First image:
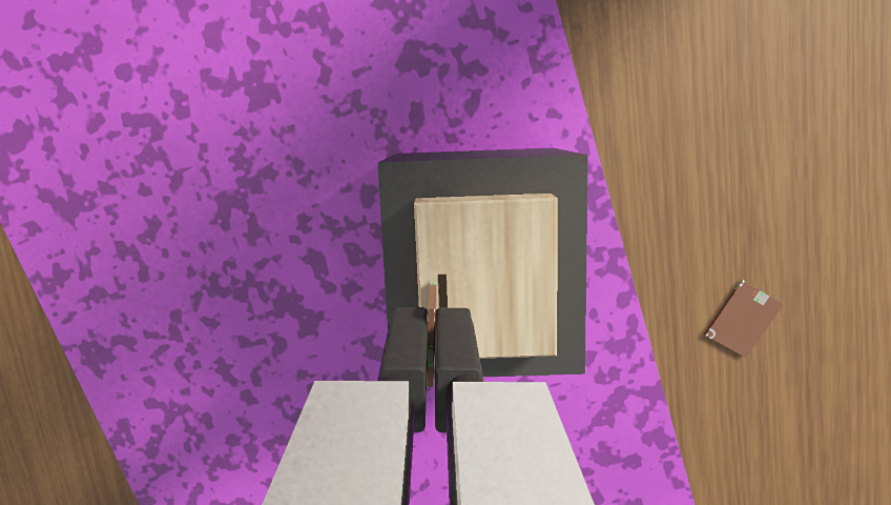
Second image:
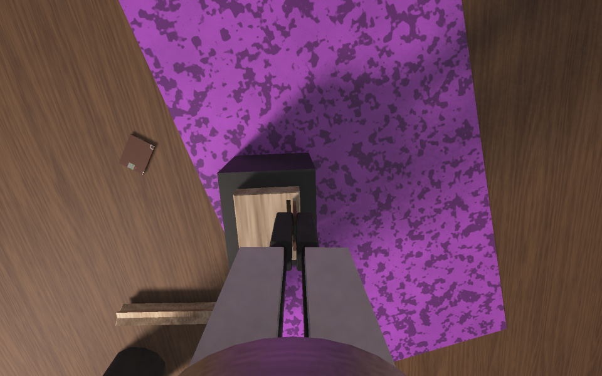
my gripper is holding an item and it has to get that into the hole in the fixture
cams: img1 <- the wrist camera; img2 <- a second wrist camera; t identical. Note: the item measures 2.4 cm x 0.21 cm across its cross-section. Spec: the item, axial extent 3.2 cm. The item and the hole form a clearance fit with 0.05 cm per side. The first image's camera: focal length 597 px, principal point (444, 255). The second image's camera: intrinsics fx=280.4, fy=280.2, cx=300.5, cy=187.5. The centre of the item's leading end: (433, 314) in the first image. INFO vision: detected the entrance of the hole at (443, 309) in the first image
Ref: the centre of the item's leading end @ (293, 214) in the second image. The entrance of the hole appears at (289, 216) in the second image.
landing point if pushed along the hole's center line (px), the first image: (433, 314)

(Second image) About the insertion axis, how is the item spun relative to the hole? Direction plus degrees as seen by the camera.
CW 3.1°

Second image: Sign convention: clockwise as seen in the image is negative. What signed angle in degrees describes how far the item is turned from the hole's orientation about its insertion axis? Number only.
-3.1

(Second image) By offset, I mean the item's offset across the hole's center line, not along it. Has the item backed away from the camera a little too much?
No

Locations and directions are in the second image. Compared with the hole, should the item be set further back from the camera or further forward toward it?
Further back

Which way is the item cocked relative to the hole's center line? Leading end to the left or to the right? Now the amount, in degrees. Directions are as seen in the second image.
right, 0.2°

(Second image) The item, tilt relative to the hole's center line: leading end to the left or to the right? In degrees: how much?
right, 0.2°
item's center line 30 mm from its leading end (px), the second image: (294, 232)
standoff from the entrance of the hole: 0 mm
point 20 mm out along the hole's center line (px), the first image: (442, 329)
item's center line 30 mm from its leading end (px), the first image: (430, 346)
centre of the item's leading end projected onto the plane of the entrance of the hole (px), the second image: (293, 213)
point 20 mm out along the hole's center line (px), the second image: (289, 227)

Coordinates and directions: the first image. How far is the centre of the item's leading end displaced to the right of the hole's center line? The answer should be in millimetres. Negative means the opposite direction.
-3
